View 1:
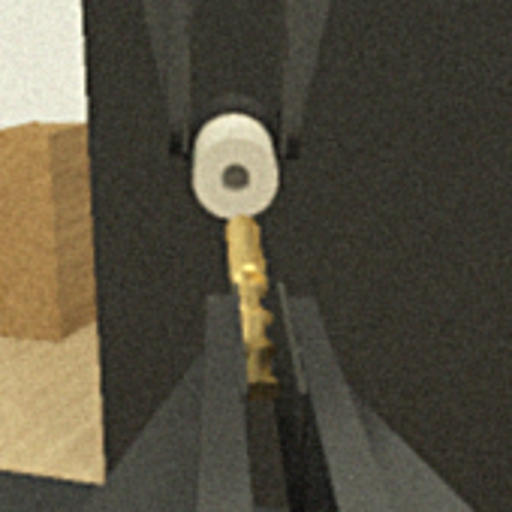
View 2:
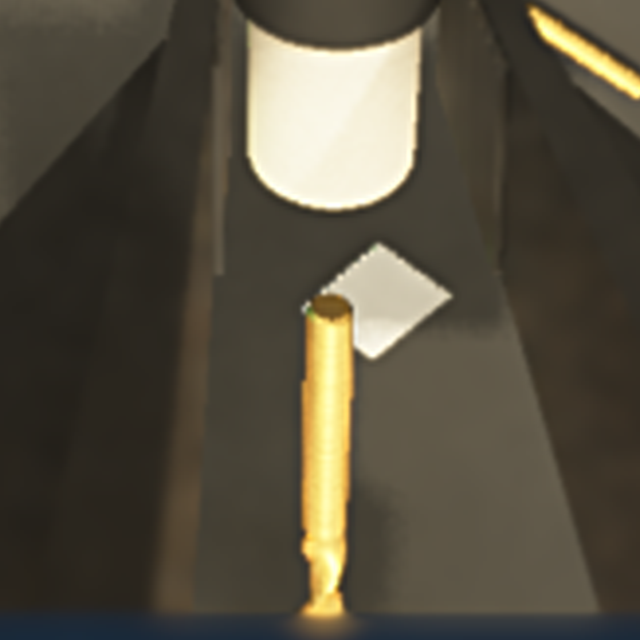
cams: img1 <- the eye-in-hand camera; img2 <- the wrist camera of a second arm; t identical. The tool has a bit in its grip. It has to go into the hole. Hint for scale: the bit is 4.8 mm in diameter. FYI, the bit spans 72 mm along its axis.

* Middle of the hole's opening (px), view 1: (235, 178)
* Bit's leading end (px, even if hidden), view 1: (242, 228)
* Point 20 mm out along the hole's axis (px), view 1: (238, 211)
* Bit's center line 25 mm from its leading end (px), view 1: (247, 268)
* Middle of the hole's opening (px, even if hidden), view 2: (330, 145)
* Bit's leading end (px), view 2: (330, 306)
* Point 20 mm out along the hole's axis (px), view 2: (326, 293)
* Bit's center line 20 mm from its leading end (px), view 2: (326, 444)
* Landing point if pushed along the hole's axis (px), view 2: (335, 133)
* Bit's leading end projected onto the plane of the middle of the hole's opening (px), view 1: (238, 187)
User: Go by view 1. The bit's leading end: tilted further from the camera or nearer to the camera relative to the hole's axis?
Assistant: Further
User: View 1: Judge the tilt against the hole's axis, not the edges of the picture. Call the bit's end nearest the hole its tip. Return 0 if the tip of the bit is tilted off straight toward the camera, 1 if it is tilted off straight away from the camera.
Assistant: 1
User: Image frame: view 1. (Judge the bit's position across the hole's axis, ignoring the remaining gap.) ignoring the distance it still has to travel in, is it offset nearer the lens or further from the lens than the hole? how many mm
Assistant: further from the lens, 2 mm
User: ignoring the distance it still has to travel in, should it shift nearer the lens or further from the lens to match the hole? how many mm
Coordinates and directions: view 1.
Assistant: nearer the lens, 2 mm
